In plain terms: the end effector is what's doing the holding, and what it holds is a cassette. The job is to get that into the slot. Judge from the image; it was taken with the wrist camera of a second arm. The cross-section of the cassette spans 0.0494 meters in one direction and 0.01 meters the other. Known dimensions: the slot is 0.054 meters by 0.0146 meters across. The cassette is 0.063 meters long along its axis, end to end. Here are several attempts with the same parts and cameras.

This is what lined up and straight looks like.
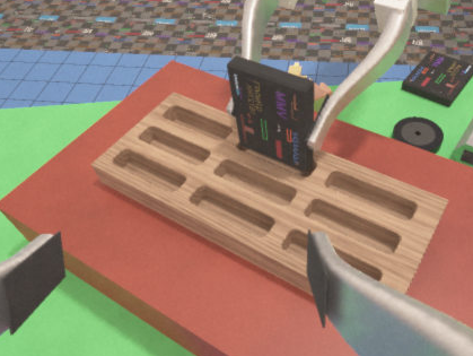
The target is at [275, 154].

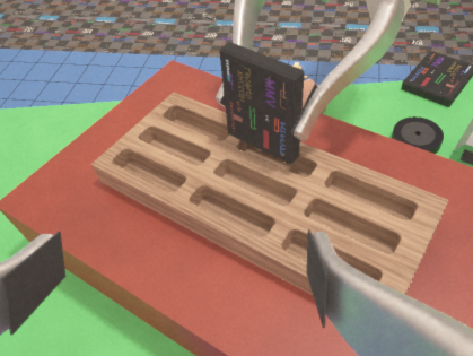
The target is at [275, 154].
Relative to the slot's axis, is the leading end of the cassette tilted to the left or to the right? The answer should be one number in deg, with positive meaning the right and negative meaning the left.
-4
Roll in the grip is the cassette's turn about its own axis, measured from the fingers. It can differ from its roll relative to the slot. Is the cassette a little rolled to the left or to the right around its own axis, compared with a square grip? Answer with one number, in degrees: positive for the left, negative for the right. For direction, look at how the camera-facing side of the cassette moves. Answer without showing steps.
0
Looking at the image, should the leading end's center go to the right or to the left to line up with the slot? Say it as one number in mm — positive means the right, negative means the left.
7.6
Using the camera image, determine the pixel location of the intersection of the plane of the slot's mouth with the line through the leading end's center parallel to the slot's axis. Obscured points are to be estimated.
[263, 149]
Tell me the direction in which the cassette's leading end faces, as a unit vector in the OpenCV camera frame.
[-0.01, 0.65, 0.76]

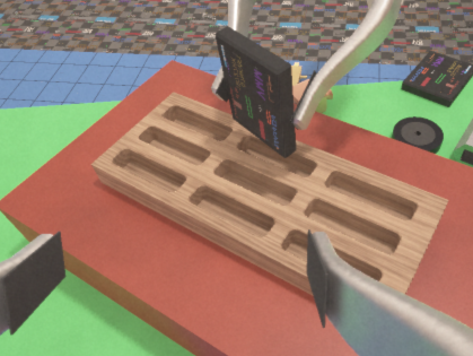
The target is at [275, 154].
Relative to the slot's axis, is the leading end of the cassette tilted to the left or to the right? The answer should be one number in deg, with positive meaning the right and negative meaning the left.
1
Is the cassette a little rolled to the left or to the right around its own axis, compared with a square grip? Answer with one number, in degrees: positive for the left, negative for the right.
16
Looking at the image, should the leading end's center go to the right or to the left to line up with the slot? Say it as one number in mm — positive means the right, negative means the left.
6.4
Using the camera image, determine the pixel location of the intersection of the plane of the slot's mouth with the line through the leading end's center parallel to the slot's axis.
[265, 150]
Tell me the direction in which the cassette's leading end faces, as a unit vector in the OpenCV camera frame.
[0.08, 0.59, 0.80]

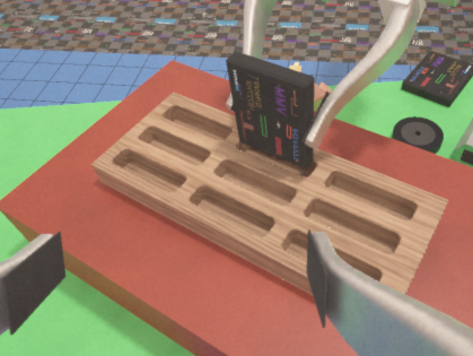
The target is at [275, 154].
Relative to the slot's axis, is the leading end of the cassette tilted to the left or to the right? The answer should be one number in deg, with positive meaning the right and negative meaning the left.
0
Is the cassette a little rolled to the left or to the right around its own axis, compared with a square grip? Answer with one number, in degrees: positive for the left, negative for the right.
-3
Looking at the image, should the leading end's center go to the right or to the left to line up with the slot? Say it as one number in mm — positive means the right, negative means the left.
0.0
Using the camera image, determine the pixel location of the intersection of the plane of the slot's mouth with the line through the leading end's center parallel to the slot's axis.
[275, 154]
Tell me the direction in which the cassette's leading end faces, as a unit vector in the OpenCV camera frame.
[0.05, 0.62, 0.78]

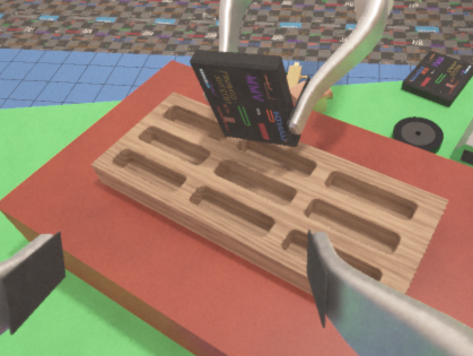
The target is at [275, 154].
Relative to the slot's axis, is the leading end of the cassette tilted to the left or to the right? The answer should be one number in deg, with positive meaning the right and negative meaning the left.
9
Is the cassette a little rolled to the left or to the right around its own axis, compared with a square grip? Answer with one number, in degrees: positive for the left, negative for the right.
-8
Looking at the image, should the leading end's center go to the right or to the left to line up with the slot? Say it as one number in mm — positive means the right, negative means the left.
7.5
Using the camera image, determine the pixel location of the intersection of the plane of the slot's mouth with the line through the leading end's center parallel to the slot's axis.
[263, 149]
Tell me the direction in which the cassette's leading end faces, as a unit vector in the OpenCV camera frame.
[0.20, 0.53, 0.82]

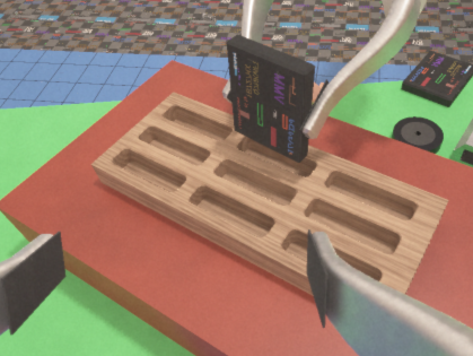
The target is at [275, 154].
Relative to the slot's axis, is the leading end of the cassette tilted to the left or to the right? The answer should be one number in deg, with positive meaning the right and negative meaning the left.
-4
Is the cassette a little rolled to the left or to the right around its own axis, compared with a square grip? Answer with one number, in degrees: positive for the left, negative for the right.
0
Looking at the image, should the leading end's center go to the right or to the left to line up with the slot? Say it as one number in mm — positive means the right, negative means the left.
2.9
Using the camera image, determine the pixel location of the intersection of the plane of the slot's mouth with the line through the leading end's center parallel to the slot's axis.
[271, 155]
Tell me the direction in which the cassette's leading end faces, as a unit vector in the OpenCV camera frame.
[-0.01, 0.65, 0.76]

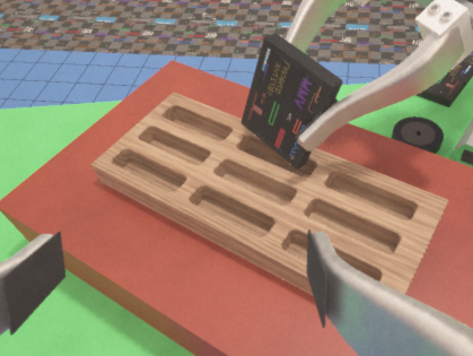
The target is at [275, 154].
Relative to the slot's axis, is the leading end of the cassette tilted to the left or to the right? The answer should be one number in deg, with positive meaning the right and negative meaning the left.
-19
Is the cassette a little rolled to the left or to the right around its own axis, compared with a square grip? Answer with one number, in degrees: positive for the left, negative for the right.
-20
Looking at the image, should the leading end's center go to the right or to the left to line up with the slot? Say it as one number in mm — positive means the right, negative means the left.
1.5
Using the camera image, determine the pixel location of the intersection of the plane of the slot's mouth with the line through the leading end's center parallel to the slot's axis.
[273, 150]
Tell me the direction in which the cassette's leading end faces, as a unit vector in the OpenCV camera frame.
[-0.27, 0.65, 0.71]

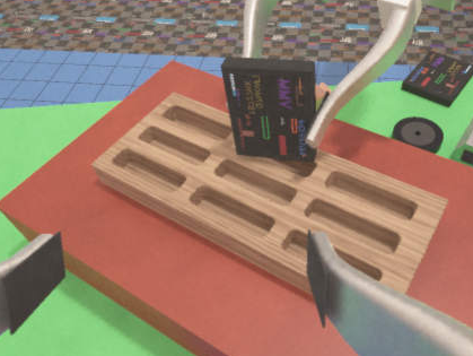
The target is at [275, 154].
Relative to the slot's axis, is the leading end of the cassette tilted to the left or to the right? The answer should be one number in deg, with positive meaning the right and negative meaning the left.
1
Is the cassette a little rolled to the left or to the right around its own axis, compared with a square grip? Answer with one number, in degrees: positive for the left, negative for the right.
-19
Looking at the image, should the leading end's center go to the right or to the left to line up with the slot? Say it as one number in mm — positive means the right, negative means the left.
-0.3
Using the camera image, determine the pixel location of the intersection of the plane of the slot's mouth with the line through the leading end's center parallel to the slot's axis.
[276, 158]
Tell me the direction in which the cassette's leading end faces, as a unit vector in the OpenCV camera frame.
[0.08, 0.71, 0.70]
